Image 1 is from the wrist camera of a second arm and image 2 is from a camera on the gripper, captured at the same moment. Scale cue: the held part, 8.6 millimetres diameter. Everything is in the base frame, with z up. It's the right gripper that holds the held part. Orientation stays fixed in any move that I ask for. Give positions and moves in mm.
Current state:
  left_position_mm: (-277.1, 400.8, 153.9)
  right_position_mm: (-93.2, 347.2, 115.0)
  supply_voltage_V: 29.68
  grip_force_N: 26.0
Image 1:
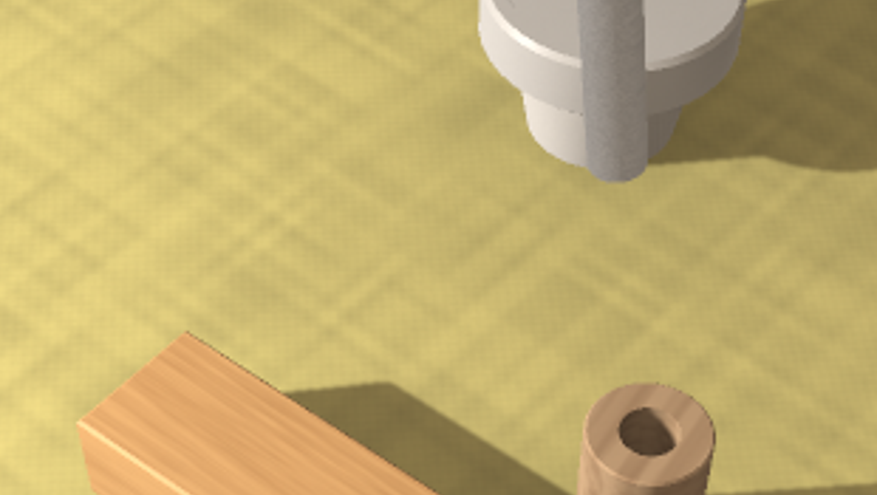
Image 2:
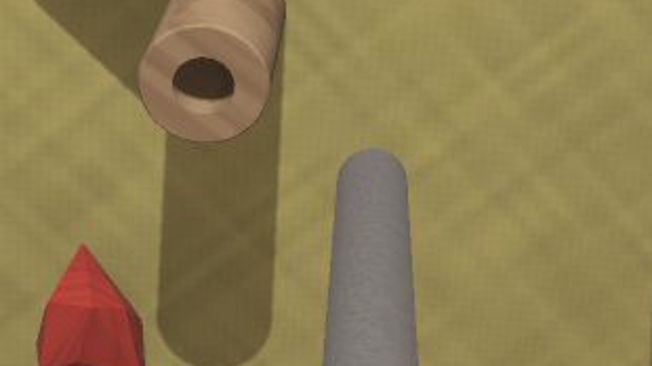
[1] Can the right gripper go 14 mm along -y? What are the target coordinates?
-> (-93.2, 333.2, 115.0)
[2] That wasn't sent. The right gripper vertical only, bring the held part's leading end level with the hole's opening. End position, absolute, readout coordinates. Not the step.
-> (-93.2, 347.2, 85.8)
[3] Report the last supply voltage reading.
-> 29.68 V
